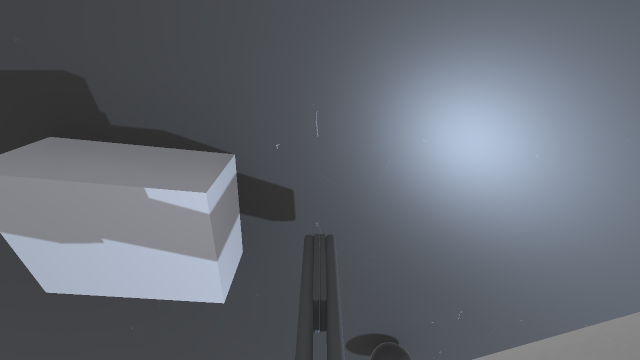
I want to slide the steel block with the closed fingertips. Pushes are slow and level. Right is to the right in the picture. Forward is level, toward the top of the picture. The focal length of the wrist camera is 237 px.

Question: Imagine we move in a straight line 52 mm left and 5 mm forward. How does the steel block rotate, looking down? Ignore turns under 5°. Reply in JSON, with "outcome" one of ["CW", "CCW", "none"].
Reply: {"outcome": "none"}
